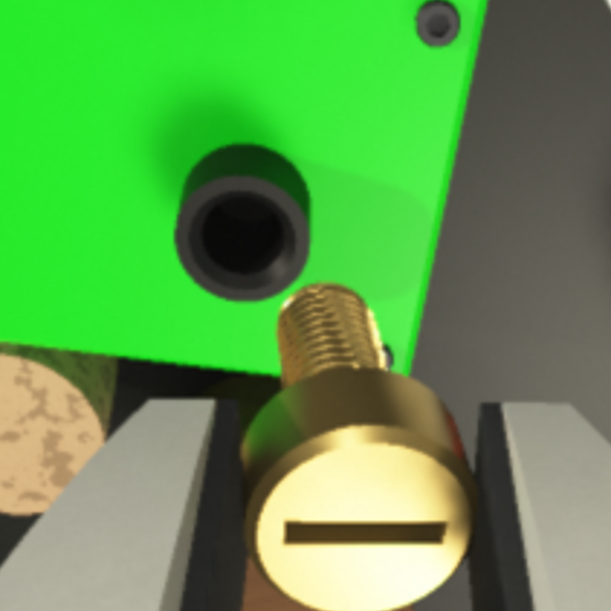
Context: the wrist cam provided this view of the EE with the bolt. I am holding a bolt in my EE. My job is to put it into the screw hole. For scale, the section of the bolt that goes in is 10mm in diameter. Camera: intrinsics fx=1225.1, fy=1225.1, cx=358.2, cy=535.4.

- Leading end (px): [323, 323]
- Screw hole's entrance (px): [242, 241]
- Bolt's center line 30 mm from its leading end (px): [359, 502]
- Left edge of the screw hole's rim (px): [200, 238]
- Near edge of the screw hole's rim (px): [243, 202]
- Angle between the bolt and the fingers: 7.1°
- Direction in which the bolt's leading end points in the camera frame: [-0.12, -0.62, 0.78]
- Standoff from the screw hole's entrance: 3.04 cm
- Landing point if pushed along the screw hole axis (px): [323, 200]

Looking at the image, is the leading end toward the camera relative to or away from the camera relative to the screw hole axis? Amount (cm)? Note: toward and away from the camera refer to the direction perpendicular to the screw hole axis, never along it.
Toward, 0.62 cm

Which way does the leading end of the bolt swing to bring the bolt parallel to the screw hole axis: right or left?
Right

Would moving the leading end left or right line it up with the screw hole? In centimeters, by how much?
Left, 0.95 cm

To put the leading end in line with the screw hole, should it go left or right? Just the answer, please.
Left
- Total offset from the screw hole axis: 1.13 cm
